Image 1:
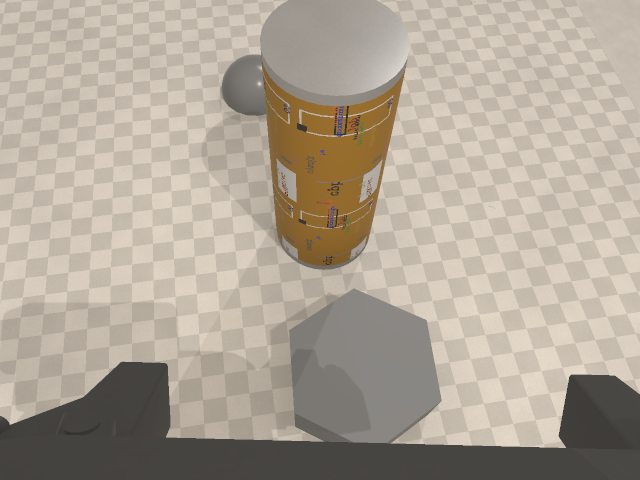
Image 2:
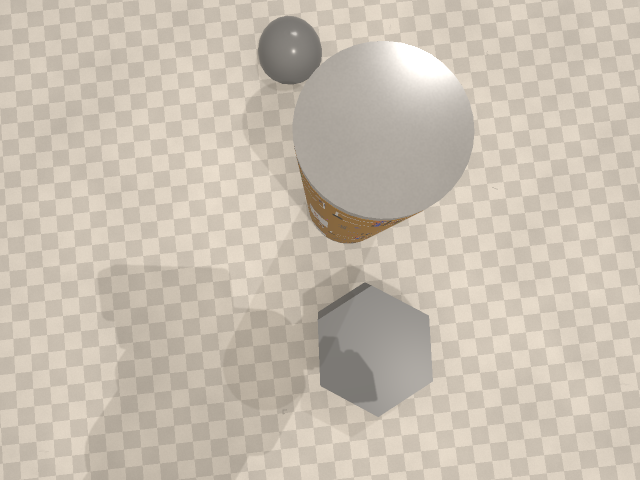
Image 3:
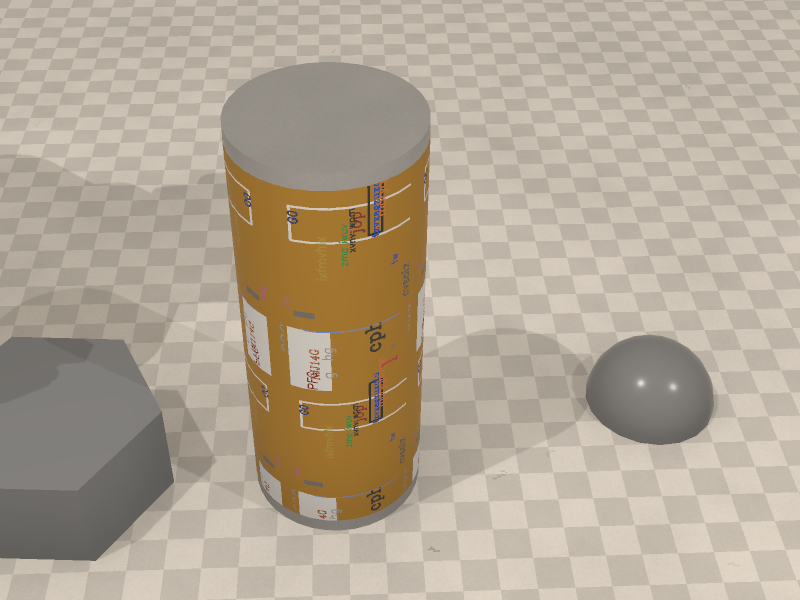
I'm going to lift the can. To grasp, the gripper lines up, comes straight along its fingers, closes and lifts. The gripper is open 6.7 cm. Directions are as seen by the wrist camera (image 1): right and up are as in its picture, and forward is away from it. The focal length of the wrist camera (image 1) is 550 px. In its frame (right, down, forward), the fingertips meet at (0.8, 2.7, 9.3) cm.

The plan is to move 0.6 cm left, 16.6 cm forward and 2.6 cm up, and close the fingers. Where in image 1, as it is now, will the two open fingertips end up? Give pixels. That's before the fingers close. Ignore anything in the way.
(253, 240) and (396, 244)

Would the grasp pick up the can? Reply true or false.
false
